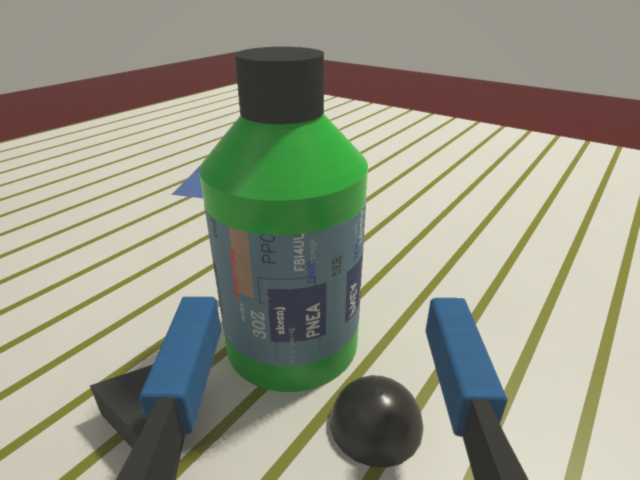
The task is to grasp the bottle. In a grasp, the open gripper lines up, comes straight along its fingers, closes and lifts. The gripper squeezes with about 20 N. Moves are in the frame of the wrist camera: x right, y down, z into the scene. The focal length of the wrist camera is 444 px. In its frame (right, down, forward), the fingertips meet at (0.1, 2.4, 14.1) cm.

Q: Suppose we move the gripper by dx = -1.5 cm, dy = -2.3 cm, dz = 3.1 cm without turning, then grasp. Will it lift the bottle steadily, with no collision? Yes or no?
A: Yes

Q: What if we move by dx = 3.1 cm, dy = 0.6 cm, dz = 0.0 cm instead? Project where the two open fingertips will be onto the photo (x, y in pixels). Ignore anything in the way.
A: (315, 332) and (523, 333)

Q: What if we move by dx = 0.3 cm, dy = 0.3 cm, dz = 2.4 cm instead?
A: (240, 310) and (418, 311)

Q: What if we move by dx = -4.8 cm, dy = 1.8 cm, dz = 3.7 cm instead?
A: (121, 342) and (285, 343)
